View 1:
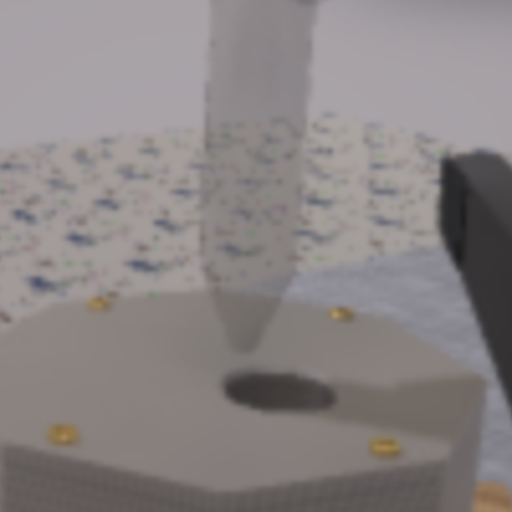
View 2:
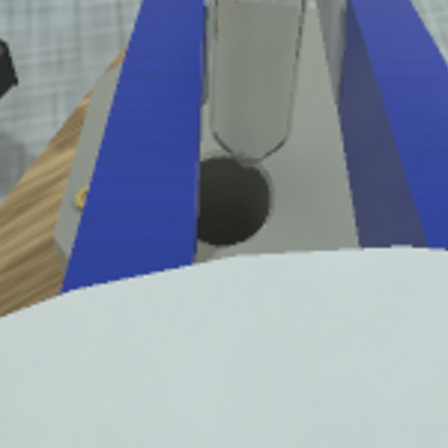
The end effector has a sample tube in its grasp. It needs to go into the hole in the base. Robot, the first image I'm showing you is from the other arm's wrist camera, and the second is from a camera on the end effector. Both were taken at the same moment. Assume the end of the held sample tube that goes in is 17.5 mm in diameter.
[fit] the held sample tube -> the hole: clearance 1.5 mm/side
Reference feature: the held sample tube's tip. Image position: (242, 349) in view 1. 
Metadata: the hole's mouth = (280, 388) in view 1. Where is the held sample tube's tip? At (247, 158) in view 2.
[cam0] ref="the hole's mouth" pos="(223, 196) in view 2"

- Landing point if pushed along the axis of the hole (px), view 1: (241, 382)
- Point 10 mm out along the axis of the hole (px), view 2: (222, 171)
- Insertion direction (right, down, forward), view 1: [-0.04, 0.95, 0.30]
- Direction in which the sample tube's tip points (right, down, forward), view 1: [-0.04, 0.97, 0.25]
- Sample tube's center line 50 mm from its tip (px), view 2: (258, 17)
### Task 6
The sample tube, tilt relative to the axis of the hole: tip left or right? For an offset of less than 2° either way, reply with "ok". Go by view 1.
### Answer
ok
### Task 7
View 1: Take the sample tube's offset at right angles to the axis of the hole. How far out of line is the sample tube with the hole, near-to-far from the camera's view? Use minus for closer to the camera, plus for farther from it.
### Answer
+1.6 mm
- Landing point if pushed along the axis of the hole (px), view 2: (247, 174)
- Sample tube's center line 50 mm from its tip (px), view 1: (258, 68)
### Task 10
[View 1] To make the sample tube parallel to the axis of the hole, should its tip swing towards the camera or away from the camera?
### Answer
Away
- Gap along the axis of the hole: 6.3 mm
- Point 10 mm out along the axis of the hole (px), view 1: (284, 335)
